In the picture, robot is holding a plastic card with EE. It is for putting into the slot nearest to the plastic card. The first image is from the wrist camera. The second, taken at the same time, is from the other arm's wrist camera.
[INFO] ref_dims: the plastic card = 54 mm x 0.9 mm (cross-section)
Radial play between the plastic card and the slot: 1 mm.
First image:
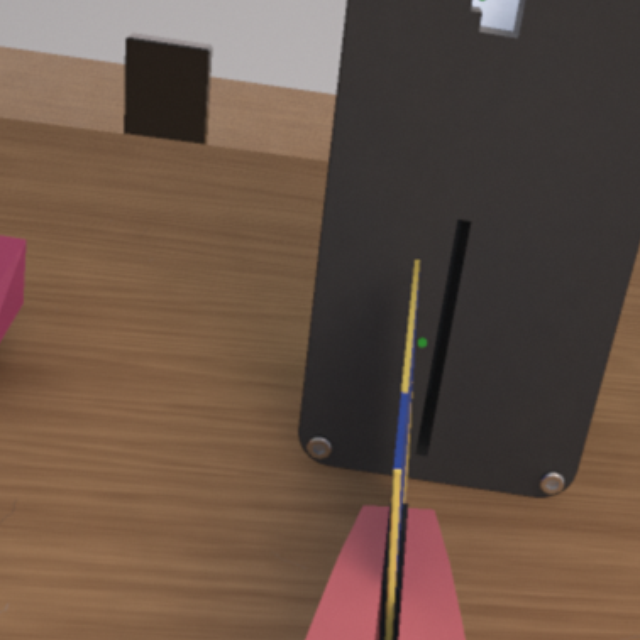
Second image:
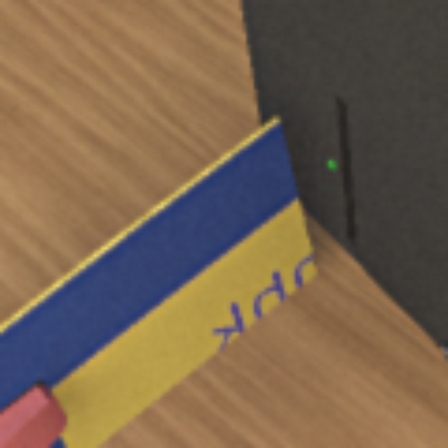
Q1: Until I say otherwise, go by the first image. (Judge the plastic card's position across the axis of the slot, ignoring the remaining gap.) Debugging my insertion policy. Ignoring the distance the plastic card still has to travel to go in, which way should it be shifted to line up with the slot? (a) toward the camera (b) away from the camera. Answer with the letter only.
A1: a

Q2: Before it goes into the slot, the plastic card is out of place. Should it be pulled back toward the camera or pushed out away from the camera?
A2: Pulled back

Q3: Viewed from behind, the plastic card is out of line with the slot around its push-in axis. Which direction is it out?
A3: Counterclockwise

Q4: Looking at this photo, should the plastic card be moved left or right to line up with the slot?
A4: It should be moved right.
